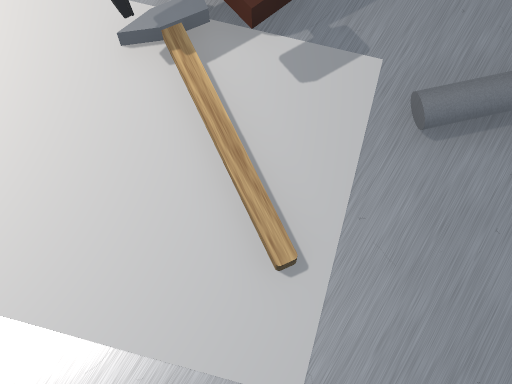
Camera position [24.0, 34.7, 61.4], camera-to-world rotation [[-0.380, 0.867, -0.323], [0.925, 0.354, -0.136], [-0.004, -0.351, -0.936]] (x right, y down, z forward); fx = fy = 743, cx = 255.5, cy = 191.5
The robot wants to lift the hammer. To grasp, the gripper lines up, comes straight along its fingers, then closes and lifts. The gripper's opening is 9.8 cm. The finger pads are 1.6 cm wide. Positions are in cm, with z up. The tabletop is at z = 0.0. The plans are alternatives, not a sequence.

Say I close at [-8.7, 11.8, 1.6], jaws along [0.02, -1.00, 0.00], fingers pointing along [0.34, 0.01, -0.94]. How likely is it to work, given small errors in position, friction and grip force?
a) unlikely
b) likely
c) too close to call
a

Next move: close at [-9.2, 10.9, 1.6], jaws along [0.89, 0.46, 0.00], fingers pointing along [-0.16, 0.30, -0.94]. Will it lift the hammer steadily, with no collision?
Yes

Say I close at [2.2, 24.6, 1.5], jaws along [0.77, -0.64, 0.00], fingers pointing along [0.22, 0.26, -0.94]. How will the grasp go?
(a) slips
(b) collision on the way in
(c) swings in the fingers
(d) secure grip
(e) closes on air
c

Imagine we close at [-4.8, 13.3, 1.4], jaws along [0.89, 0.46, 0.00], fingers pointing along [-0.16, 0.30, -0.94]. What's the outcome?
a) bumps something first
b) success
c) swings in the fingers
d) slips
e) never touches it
a

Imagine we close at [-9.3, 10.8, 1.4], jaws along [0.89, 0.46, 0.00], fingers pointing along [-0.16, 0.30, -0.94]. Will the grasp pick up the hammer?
Yes

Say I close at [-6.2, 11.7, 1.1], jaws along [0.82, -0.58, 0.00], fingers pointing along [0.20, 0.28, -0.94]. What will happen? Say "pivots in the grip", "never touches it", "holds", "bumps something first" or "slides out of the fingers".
bumps something first

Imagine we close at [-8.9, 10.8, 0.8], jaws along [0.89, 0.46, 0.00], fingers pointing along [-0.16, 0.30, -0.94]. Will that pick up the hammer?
Yes

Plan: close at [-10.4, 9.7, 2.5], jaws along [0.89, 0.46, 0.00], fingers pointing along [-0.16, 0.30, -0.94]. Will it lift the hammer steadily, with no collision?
No.
